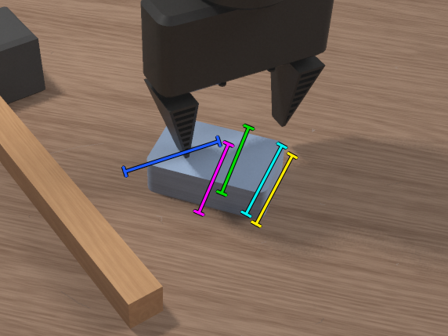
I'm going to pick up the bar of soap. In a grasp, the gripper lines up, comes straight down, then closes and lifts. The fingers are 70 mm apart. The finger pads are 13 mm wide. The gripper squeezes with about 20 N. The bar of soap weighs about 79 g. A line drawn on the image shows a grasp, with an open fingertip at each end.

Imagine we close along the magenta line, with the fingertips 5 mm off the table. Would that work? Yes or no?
Yes
